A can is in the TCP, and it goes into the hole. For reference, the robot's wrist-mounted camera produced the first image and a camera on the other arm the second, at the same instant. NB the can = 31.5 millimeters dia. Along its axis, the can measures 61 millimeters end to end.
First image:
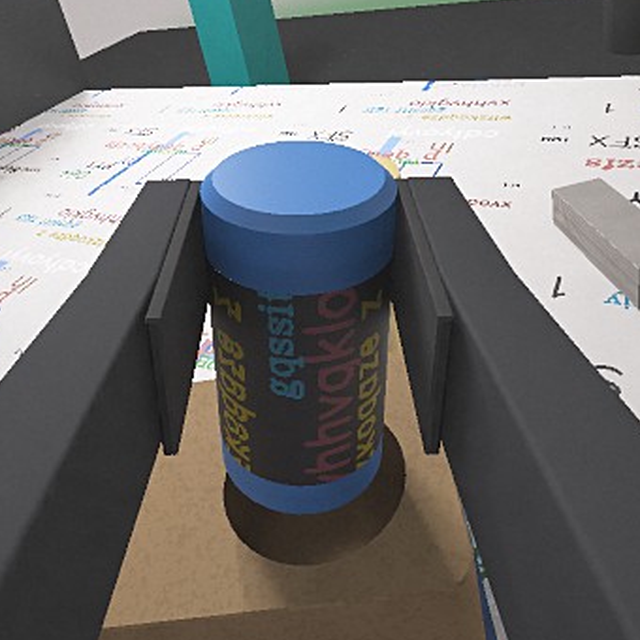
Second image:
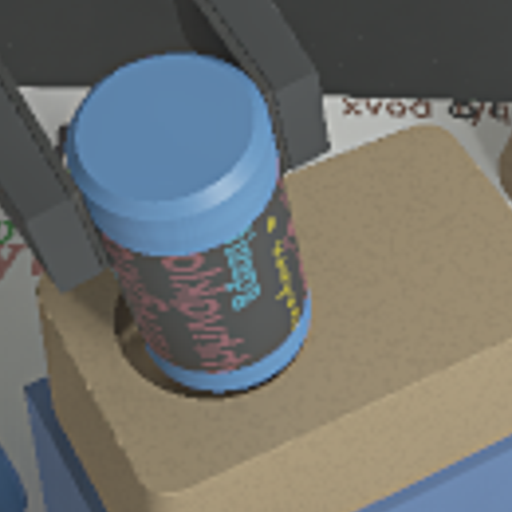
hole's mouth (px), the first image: (312, 473)
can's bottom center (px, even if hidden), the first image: (301, 449)
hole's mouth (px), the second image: (211, 317)
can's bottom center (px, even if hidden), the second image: (228, 319)
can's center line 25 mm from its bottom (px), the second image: (205, 249)
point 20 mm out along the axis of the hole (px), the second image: (211, 252)
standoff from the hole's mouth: 2.8 mm
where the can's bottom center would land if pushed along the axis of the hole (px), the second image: (227, 328)
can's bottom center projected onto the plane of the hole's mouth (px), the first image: (304, 459)
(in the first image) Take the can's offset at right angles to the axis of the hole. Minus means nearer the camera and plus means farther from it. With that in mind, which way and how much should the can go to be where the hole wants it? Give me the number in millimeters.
-3.9 mm
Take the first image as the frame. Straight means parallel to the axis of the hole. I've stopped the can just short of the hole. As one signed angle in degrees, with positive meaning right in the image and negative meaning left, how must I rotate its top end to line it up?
-11°
